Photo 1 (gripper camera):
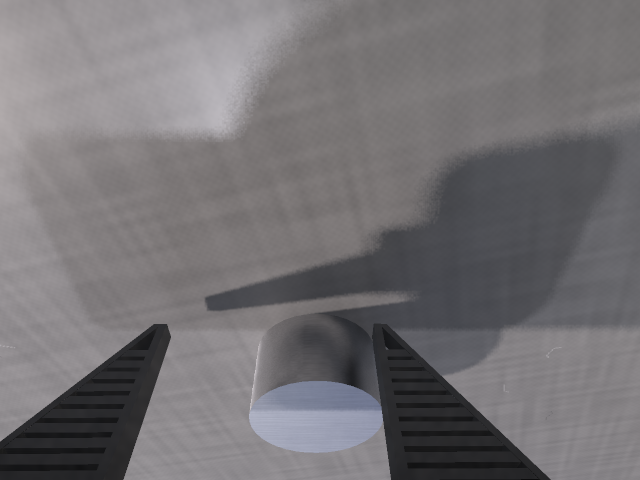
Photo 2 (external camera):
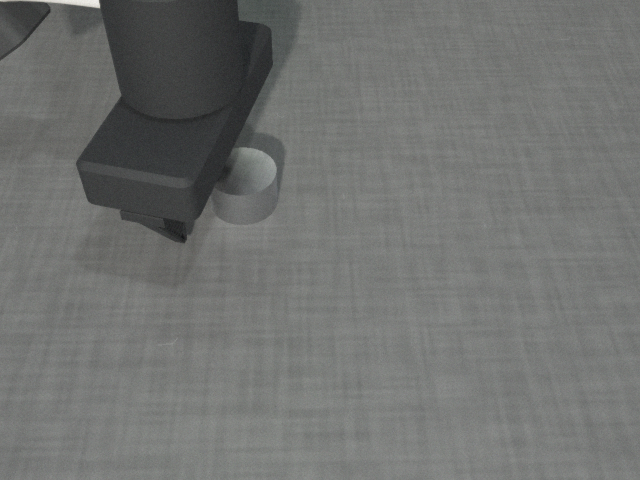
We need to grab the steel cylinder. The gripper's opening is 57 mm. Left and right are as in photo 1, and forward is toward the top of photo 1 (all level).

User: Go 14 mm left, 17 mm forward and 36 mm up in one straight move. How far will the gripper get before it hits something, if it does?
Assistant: All the way
